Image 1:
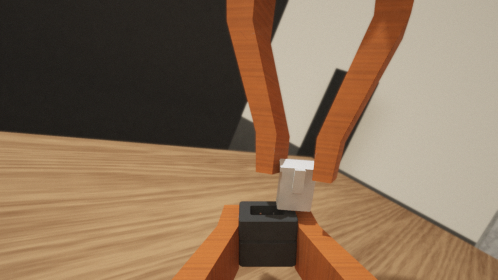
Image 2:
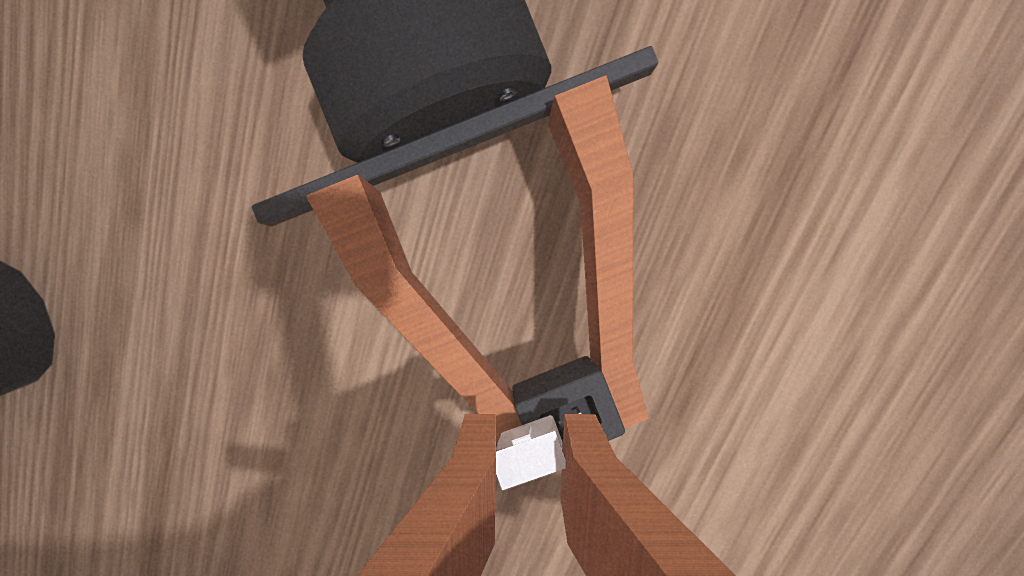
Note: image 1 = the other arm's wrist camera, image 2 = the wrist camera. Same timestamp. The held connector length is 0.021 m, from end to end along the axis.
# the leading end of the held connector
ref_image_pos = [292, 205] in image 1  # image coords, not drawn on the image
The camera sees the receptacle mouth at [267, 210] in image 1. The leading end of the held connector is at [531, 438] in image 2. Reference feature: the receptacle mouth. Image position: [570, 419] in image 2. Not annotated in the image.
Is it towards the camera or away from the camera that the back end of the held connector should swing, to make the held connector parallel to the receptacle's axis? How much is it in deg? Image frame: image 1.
away, 6°
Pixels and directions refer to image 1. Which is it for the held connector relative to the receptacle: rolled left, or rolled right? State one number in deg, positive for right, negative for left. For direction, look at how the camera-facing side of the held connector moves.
-1
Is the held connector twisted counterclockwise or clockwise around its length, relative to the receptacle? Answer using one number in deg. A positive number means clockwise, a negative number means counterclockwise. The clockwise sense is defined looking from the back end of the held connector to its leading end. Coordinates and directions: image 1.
1
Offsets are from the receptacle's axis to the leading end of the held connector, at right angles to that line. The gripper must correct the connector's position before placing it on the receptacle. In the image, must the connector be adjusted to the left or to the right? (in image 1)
To the left
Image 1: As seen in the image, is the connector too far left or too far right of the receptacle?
Too far right
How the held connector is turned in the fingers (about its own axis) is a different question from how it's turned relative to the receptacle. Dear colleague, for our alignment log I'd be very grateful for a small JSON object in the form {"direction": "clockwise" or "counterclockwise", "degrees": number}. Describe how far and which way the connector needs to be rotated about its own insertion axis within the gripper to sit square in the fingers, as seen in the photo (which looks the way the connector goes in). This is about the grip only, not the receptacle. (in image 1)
{"direction": "clockwise", "degrees": 21}
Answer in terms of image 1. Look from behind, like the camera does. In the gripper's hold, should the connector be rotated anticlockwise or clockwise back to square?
It should be rotated clockwise by 21 degrees.
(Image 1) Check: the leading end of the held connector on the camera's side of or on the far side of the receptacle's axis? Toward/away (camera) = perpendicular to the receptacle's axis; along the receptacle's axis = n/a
far side
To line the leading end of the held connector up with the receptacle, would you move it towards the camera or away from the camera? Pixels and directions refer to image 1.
towards
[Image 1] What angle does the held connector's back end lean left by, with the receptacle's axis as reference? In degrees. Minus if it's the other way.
-5
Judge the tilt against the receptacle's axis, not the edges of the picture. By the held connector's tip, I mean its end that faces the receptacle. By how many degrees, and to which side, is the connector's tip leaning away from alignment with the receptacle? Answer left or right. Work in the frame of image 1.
5 degrees, left
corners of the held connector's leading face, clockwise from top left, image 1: [275, 199], [307, 201], [310, 212], [277, 209]
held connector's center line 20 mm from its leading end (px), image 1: [298, 166]
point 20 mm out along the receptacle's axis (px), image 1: [267, 168]
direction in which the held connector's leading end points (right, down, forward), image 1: [-0.07, 0.93, 0.36]
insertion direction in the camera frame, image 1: [0.00, 0.97, 0.25]
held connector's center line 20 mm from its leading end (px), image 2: [528, 459]
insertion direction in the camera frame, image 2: [-0.04, -0.08, 1.00]
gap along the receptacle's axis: 2 mm
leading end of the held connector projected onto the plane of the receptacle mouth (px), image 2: [531, 436]
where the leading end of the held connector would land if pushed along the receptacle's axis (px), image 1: [292, 210]
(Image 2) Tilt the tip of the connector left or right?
Left
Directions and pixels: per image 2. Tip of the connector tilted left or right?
Right
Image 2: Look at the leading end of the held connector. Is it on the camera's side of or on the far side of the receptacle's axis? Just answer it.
far side
